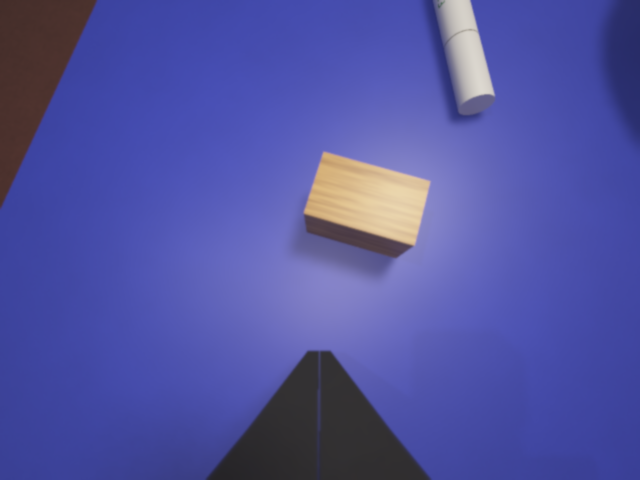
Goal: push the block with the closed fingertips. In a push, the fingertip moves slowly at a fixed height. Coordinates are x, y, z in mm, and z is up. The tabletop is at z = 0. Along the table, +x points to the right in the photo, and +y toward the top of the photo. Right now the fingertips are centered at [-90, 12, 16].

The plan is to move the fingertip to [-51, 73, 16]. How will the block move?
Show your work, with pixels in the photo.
The push goes from [319, 362] to [414, 206].
In the photo, it goes mostly up.
The center of mass is at [362, 209].
The push's line passes right of the center of mass.
Pushing up, right of the center of mass, turns it counterclockwise.
Answer: It slides, and turns counterclockwise by about 45° (seen from above).
